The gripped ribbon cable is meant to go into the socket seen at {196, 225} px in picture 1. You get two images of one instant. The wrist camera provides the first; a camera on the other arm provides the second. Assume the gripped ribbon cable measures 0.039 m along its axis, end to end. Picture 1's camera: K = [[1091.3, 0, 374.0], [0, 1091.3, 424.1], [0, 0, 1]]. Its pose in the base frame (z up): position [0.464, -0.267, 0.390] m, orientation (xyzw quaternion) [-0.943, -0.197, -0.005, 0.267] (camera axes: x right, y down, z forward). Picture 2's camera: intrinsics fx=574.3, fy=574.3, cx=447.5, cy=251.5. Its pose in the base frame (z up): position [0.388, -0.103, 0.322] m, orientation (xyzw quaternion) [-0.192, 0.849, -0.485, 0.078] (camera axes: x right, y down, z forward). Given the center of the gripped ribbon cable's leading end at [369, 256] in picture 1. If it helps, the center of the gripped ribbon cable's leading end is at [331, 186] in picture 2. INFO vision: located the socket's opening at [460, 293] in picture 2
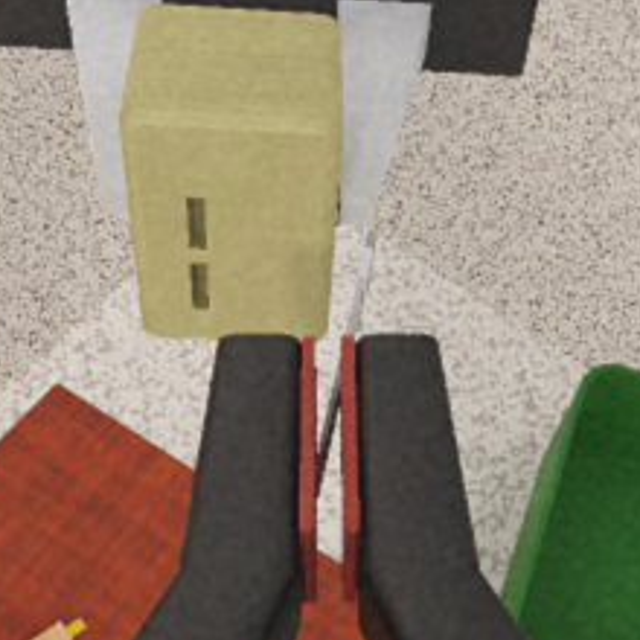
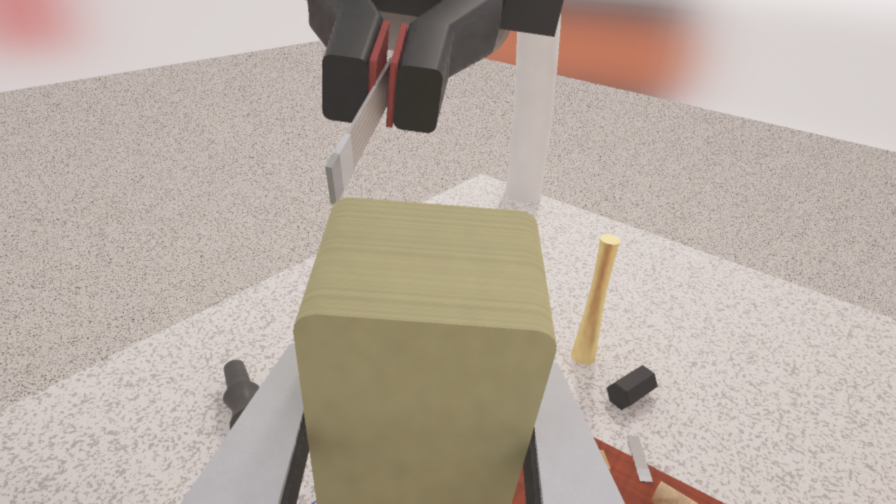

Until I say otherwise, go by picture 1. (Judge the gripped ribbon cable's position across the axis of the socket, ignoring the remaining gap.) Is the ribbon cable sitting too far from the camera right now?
No
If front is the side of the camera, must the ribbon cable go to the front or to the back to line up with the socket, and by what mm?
To the back, 9.4 mm.
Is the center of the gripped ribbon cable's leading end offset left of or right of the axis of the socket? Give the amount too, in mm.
23.4 mm right
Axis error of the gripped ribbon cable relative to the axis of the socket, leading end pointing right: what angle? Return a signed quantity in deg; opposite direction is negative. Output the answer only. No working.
10
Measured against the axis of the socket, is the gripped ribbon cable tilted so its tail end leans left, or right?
Left
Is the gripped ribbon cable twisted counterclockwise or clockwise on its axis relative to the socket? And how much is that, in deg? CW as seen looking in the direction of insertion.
1 degree clockwise
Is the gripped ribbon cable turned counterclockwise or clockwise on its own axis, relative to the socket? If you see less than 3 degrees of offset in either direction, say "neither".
neither
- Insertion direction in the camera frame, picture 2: [-0.03, 0.63, -0.77]
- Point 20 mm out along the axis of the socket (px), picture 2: [461, 222]
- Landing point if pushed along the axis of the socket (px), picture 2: [313, 238]
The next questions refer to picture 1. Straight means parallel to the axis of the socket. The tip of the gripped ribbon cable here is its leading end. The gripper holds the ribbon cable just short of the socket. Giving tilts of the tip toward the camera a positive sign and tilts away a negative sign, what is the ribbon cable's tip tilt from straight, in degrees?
-7°
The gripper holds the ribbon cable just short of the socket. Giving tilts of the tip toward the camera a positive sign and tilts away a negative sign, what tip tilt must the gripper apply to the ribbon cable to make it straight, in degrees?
+7°
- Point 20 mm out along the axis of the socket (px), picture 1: [185, 327]
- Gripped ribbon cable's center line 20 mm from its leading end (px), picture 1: [346, 354]
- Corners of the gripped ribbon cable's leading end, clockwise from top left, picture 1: [368, 228], [377, 230], [369, 283], [361, 281]
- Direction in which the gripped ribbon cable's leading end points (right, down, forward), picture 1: [0.13, -0.68, 0.72]
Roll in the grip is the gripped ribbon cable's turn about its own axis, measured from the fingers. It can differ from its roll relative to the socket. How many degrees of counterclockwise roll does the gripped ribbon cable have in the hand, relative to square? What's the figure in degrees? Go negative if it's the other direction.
-5
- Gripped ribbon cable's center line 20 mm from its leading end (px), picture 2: [366, 122]
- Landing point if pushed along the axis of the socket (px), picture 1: [366, 182]
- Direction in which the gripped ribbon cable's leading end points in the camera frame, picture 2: [-0.21, 0.70, -0.68]
